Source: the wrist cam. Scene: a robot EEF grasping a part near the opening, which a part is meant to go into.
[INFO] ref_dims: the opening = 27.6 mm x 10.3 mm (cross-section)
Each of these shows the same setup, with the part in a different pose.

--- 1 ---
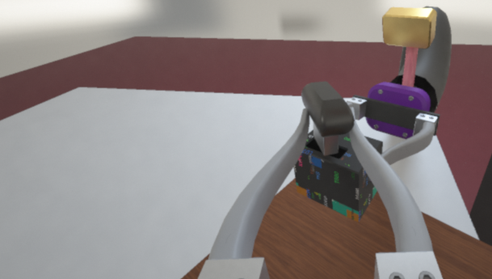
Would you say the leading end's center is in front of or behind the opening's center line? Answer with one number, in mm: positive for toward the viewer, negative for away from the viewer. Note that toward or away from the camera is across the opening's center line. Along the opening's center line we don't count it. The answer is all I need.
-0.2
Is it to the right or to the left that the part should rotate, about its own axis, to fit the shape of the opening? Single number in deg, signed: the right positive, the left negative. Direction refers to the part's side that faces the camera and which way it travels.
39
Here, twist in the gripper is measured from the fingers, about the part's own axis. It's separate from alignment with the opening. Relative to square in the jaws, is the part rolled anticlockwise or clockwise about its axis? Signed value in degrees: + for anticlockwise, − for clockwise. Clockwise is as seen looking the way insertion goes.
19
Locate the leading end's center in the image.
[325, 143]
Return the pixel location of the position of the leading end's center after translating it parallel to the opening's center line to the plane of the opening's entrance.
[325, 147]

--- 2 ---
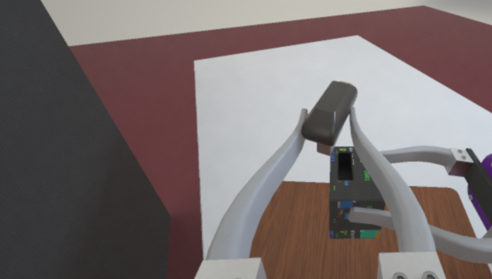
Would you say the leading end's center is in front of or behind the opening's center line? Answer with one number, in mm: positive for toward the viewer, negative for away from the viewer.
1.9
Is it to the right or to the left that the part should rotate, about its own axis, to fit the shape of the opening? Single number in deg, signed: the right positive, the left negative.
19
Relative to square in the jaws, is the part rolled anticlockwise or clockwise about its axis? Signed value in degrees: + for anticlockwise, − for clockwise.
-20
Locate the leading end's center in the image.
[330, 141]
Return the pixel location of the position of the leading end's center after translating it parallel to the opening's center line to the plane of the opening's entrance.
[330, 166]

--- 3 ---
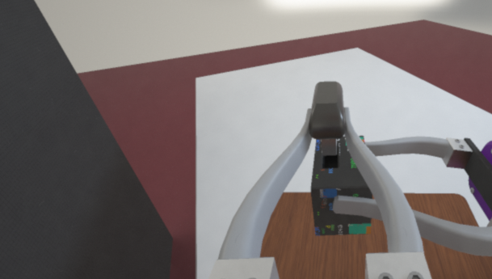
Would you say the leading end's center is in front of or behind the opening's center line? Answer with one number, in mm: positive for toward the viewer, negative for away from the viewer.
0.0
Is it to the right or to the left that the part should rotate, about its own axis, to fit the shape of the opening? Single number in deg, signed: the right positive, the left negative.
0
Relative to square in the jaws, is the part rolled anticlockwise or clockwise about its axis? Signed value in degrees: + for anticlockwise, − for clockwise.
0
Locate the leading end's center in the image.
[329, 143]
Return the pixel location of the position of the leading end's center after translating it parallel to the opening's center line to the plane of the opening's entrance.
[330, 153]

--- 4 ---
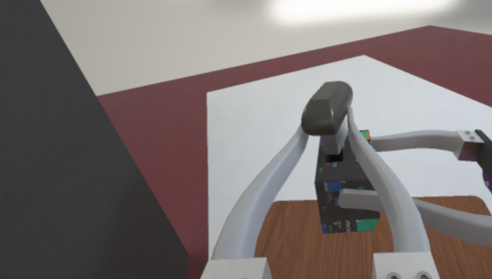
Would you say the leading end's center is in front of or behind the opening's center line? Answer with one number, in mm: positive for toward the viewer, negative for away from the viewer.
0.2
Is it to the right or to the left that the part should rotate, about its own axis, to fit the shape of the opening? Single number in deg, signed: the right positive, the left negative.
14
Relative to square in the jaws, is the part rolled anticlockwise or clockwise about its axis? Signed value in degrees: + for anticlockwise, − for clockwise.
-15
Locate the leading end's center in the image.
[337, 143]
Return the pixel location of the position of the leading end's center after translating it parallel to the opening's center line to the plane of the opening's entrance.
[337, 148]
